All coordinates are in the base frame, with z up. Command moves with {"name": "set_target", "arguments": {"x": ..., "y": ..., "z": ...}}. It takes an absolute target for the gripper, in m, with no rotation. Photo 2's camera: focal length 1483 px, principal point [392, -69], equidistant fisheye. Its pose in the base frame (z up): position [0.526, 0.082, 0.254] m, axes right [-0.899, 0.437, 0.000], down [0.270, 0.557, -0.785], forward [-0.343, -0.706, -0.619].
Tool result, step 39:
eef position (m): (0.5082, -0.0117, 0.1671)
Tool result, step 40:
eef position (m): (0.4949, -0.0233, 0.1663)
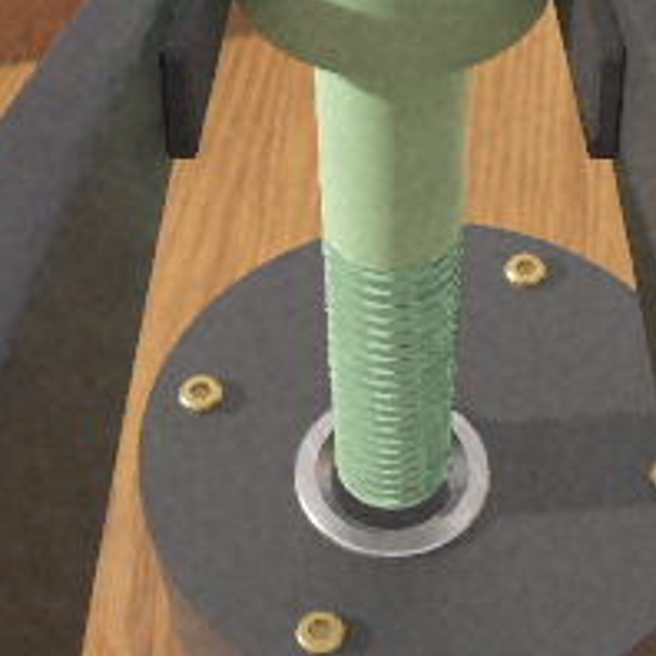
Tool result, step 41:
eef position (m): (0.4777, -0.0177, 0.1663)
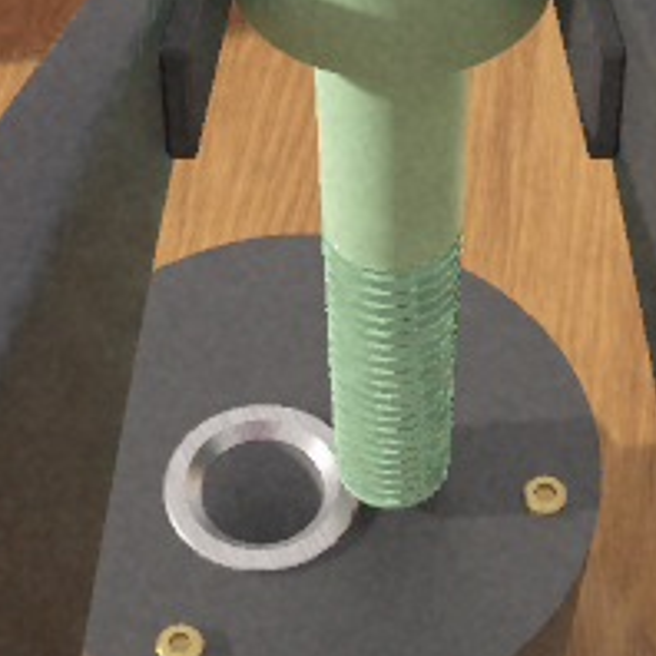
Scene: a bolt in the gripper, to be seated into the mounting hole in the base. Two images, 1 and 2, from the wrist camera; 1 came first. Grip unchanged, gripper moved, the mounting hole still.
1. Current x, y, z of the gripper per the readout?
(0.4777, -0.0177, 0.1663)
